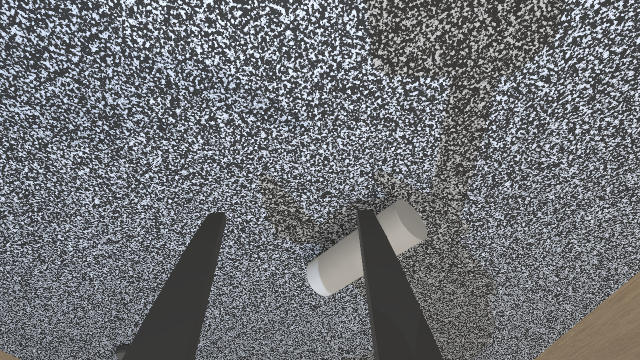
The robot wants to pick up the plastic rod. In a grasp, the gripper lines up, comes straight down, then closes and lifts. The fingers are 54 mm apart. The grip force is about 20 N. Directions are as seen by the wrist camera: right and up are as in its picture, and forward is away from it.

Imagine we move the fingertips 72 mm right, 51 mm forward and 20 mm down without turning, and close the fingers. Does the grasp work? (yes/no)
no

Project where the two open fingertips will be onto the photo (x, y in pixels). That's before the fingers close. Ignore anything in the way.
[378, 240] and [472, 238]

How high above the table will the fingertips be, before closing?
23 mm
